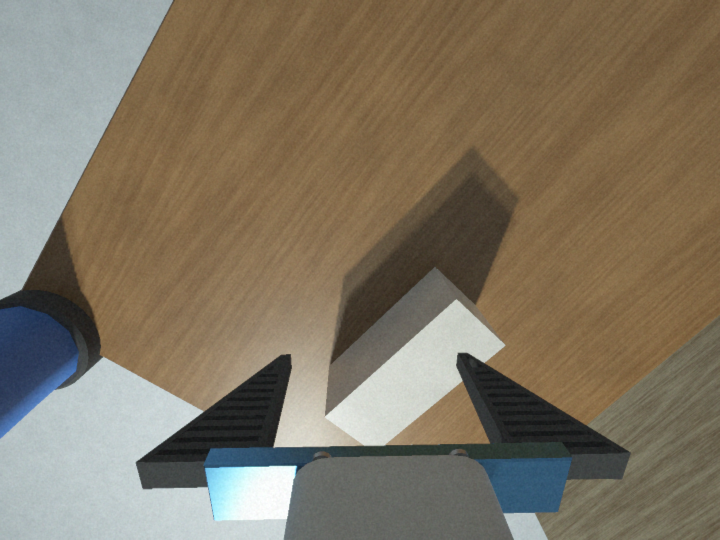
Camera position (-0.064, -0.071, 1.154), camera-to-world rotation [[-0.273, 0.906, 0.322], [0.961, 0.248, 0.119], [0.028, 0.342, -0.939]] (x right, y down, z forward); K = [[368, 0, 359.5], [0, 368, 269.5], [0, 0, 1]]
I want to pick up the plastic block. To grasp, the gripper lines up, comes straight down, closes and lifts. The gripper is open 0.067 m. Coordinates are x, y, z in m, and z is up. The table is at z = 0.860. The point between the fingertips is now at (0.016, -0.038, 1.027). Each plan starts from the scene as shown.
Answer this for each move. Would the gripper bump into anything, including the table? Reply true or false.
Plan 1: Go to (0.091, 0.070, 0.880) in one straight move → true
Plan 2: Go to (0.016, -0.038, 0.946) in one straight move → false
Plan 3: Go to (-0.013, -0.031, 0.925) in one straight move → false
